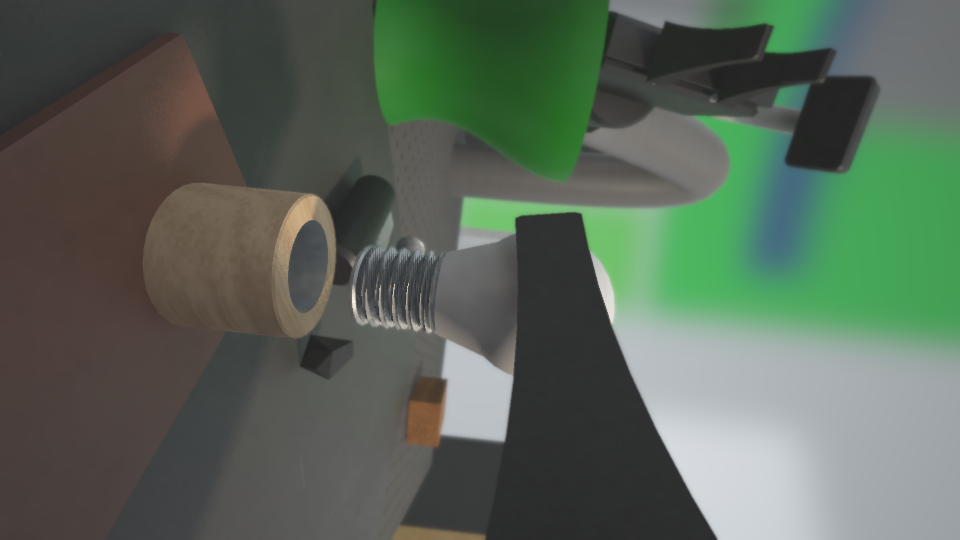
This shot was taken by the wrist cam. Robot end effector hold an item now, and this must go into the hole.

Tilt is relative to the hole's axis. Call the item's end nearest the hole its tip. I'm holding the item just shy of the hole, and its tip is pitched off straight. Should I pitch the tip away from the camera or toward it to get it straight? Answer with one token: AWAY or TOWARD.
TOWARD

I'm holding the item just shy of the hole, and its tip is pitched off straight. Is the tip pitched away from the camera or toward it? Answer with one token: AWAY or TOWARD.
AWAY

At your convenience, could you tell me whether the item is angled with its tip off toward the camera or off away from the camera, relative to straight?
Away

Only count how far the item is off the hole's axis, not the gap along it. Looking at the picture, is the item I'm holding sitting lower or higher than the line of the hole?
lower

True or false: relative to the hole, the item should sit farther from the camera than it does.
False

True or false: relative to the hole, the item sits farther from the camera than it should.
True

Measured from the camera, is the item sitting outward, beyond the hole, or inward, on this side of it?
Outward
